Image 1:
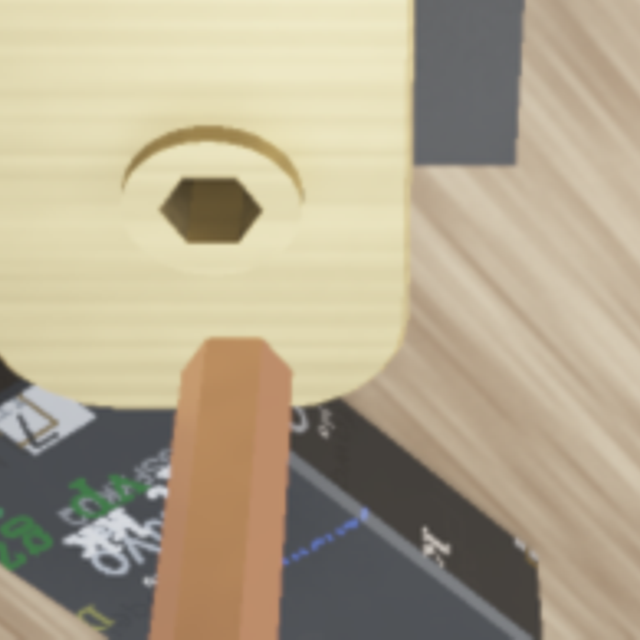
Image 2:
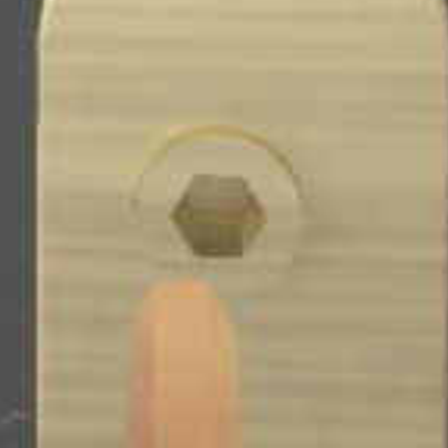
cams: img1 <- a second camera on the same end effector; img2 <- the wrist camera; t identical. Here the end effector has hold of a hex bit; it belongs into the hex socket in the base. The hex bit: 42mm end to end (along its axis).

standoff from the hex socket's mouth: 9.9 mm
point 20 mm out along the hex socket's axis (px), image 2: (227, 424)
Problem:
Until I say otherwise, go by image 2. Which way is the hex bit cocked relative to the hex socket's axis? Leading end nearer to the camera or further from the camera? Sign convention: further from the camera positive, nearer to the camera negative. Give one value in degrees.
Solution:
1
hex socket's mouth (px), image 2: (219, 216)
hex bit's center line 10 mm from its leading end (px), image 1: (219, 575)
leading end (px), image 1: (237, 365)
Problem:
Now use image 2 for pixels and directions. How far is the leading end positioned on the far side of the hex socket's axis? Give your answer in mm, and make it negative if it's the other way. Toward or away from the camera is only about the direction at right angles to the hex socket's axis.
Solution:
0.8
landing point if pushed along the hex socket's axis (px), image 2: (182, 230)
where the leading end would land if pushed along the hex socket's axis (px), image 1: (250, 197)
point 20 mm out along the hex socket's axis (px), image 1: (173, 588)
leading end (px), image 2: (181, 323)
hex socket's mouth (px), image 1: (211, 210)
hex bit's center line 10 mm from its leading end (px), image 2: (184, 436)
